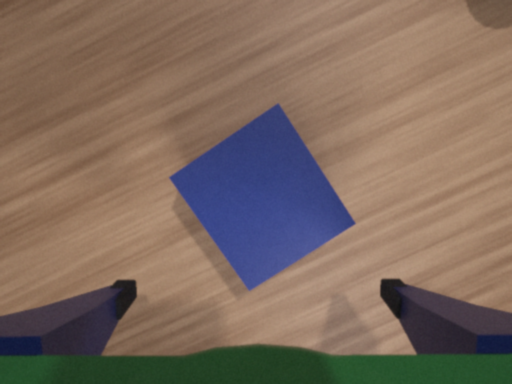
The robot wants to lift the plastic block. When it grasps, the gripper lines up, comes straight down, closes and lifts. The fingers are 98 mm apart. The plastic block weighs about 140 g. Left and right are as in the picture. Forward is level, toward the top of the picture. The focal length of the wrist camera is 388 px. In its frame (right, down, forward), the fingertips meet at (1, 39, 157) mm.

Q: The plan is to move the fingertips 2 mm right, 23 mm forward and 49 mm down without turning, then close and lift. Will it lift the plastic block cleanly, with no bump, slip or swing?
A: Yes

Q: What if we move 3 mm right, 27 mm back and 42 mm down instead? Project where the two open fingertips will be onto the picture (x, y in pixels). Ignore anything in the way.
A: (170, 305) and (358, 304)

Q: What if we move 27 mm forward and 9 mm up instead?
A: (126, 229) and (391, 228)
